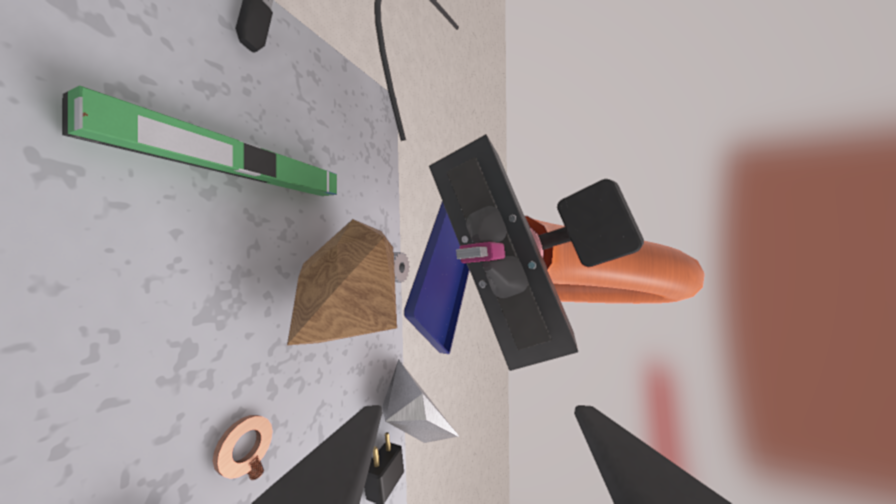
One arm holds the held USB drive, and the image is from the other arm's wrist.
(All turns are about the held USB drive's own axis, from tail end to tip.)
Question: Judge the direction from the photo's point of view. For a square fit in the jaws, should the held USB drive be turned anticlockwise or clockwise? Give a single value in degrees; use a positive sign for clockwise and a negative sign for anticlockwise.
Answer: -16

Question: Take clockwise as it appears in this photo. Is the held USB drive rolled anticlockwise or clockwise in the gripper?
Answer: clockwise

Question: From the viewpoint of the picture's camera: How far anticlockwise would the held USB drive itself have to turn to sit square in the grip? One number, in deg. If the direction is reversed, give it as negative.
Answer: 16

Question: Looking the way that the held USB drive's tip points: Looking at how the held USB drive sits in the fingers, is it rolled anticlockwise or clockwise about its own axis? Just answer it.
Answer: anticlockwise
